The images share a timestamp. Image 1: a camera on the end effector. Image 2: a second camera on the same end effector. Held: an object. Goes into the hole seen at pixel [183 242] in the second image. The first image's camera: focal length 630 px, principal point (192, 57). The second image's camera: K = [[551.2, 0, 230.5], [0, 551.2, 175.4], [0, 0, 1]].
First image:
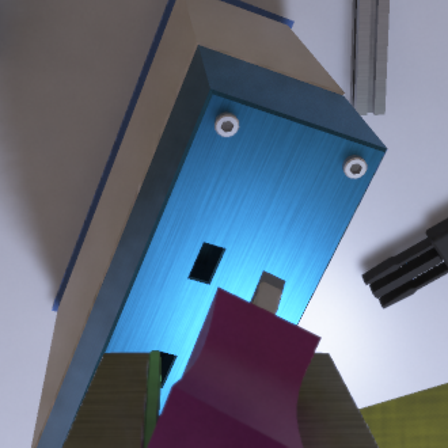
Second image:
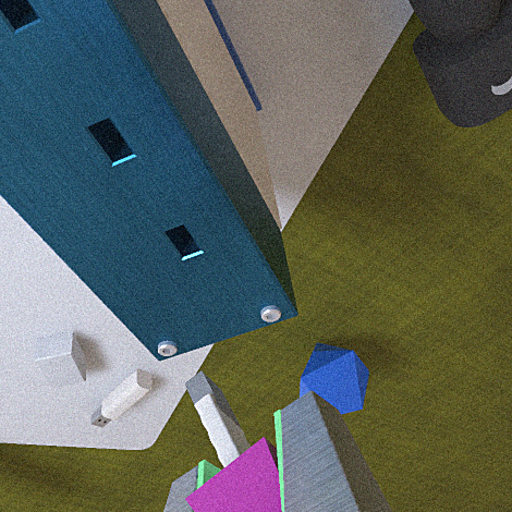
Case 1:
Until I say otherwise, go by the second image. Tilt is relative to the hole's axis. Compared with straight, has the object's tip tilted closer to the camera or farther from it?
Farther from the camera.

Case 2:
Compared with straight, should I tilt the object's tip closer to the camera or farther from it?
Closer to the camera.

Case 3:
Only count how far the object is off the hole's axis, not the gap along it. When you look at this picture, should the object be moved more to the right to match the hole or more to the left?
left

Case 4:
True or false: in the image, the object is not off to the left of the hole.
True

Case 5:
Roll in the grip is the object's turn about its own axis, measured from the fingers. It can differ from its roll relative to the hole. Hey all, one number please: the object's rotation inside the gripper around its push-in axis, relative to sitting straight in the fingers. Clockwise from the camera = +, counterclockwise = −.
20°

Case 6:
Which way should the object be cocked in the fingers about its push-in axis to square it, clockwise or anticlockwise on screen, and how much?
anticlockwise, 20°

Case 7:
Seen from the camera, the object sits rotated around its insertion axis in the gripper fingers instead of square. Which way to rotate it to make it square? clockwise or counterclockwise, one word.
counterclockwise

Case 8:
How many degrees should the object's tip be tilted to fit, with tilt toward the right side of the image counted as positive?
20°

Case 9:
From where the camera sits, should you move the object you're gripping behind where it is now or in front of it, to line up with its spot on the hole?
In front

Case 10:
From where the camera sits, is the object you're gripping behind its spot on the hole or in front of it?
Behind
